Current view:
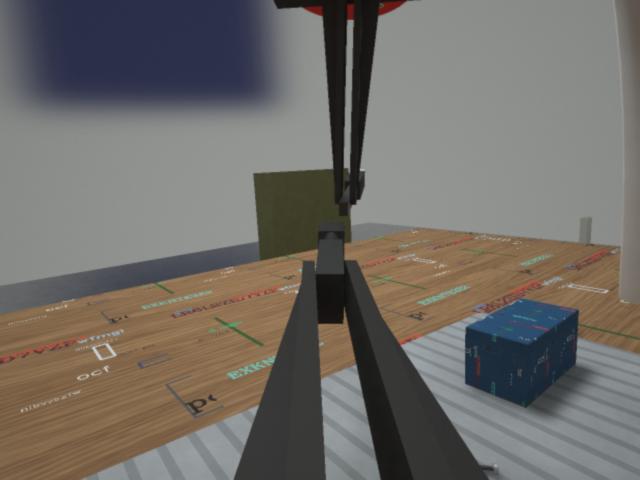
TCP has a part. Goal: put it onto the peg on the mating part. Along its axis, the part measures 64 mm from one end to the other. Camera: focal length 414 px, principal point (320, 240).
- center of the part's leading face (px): (331, 236)
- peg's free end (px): (343, 209)
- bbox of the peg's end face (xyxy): [339, 202, 348, 216]
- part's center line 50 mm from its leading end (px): (330, 280)
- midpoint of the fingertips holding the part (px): (328, 278)
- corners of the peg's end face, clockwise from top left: (339, 202), (348, 202), (348, 216), (339, 215)
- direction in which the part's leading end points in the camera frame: [0.04, -0.28, 0.96]
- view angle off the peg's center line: 14°
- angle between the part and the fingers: 5°

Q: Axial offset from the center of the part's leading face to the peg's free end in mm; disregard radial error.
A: Unclear from nearly end-on: probably 48 to 73 mm. A side view would help.
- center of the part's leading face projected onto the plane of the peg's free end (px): (345, 206)
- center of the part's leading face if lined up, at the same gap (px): (329, 239)
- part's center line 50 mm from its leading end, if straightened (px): (311, 280)

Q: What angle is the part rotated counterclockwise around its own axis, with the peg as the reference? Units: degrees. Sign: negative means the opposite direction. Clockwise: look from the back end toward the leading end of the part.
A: -1

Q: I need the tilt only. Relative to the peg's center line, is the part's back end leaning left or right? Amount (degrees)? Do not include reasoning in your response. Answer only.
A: right, 7°

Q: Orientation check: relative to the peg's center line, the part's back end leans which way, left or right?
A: right

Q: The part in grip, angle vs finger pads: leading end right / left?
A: right
